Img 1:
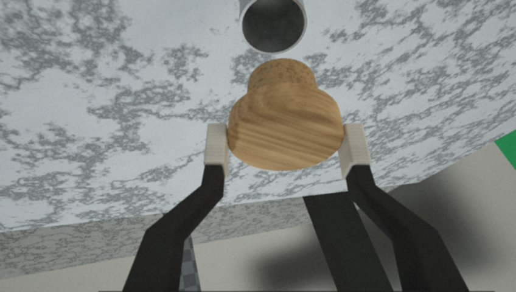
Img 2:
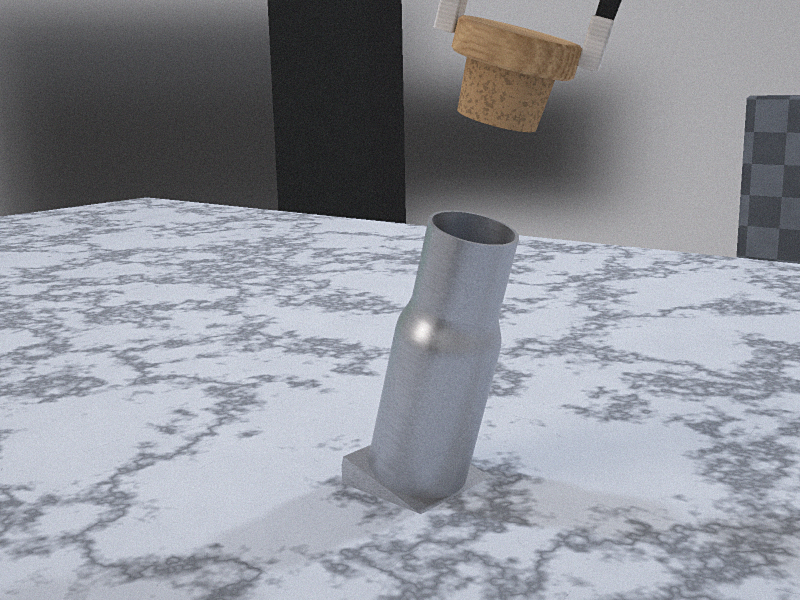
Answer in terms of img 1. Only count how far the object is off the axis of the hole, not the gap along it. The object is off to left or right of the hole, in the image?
Right
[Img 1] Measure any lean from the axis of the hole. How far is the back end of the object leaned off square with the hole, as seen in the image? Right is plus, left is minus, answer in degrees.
-2°
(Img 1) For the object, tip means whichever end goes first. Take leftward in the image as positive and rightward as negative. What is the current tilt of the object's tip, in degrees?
-2°
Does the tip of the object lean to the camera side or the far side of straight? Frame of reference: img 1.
It leans to the camera side, by 3°.
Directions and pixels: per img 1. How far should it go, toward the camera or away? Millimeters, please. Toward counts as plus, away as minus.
+3 mm
